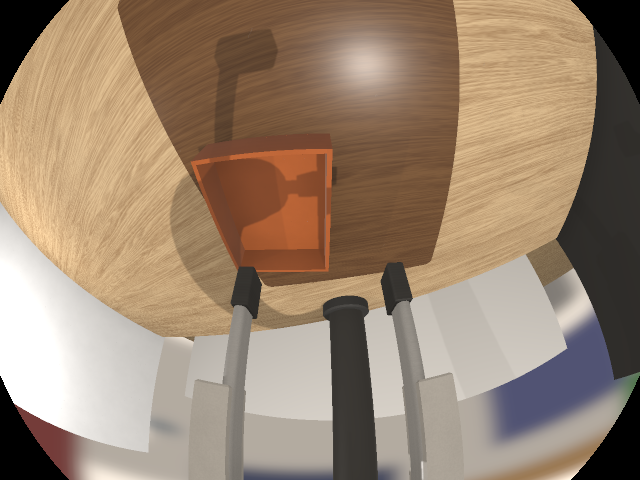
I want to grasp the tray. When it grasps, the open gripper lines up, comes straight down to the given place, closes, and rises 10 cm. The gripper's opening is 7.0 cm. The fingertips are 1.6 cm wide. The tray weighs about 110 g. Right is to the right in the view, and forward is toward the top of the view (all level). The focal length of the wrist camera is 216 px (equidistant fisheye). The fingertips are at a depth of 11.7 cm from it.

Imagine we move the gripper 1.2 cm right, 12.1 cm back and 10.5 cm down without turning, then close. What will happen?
A finger hits the tray on the way in.

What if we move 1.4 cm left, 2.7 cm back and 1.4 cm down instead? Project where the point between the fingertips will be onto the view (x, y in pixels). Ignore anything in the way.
[299, 279]

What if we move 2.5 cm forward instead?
[321, 244]
